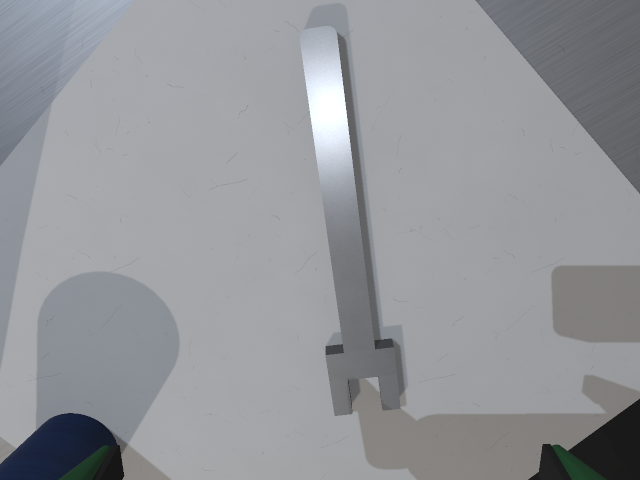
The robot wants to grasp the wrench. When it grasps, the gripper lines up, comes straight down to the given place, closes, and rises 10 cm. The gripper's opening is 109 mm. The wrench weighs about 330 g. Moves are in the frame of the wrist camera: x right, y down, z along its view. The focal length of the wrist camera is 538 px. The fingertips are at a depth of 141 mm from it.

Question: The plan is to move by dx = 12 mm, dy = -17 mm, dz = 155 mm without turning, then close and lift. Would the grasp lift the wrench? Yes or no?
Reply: Yes
